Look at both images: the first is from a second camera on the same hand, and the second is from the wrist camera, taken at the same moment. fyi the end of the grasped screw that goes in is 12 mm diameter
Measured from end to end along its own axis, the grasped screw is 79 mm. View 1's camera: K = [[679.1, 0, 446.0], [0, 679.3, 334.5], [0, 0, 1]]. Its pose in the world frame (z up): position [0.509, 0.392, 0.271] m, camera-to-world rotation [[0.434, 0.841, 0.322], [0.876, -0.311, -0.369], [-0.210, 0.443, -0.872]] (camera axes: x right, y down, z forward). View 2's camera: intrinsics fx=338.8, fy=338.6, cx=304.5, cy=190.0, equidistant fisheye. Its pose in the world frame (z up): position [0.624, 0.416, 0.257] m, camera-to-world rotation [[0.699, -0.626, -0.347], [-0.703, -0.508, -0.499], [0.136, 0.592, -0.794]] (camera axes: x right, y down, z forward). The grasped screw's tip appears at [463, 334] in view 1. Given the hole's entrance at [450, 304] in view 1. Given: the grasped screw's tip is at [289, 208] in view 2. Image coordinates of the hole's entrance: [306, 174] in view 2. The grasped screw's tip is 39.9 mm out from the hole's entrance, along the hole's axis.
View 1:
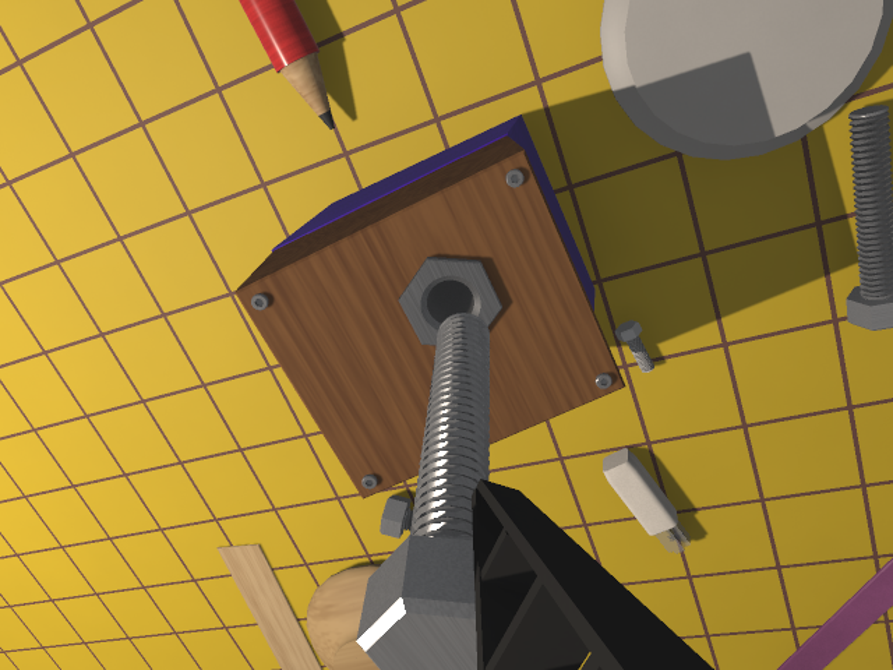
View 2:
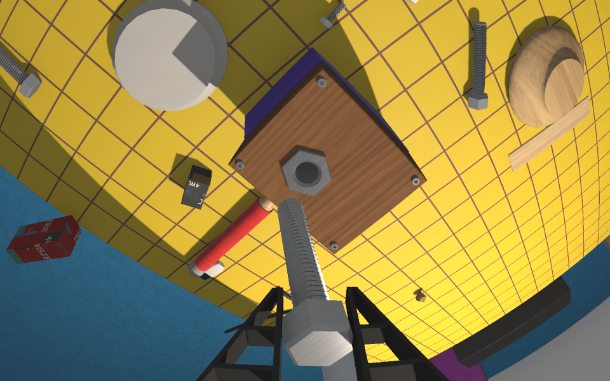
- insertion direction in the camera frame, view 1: [-0.01, -0.35, 0.94]
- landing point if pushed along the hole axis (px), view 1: [458, 284]

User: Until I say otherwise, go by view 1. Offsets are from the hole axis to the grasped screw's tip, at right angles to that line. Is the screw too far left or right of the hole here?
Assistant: right
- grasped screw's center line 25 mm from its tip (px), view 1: [459, 400]
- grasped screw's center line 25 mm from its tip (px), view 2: [296, 239]

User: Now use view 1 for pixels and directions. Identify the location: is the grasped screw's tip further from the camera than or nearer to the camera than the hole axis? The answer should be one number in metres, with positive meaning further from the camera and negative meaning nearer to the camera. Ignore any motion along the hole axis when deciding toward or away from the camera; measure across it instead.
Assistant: -0.006

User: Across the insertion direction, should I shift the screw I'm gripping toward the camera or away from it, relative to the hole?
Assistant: I should shift it away from the camera.
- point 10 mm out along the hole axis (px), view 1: [451, 316]
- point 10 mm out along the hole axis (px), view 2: [306, 181]

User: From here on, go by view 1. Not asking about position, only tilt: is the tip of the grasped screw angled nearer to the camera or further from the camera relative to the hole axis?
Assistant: nearer

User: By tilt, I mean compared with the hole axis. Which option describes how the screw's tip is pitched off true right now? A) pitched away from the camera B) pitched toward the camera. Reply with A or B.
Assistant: B
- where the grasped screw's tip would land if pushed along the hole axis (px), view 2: [295, 173]
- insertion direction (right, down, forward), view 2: [0.04, -0.45, 0.89]

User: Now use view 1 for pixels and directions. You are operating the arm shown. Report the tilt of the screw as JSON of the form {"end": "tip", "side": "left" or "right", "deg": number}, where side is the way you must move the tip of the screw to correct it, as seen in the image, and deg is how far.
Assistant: {"end": "tip", "side": "left", "deg": 5}

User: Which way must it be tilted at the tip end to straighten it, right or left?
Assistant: left
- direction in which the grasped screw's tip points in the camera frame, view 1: [0.06, -0.51, 0.86]
